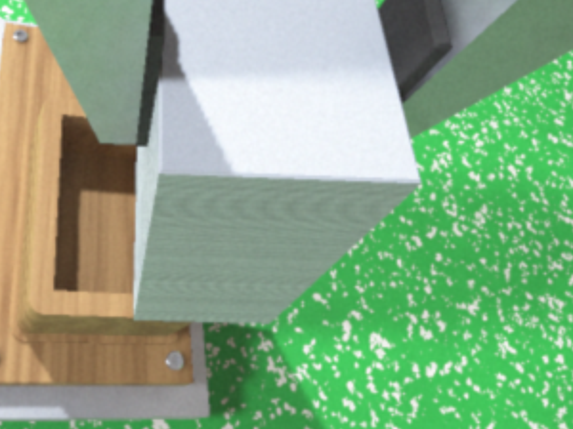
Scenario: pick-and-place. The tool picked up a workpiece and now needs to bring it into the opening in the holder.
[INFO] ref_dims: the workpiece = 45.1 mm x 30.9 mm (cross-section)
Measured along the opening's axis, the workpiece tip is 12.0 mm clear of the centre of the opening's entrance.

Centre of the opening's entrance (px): [121, 200]
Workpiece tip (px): [198, 226]
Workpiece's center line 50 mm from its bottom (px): [233, 129]
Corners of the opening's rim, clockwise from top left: [61, 114], [175, 127], [186, 296], [53, 290]
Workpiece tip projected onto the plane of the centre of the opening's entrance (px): [181, 241]
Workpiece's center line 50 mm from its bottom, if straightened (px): [300, 136]

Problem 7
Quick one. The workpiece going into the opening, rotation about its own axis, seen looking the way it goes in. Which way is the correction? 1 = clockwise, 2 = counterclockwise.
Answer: 2

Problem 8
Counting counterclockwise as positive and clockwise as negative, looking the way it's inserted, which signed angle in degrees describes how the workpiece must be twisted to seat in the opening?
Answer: 3°

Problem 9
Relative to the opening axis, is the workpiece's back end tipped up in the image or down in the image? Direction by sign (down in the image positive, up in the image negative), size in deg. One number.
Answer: 0

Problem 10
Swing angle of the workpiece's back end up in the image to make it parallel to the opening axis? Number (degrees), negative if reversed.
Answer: 0

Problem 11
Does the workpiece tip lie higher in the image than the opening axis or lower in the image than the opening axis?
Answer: Lower

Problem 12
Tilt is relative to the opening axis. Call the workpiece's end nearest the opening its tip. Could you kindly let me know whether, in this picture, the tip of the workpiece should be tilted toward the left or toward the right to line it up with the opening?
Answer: The tip should be tilted toward the left.
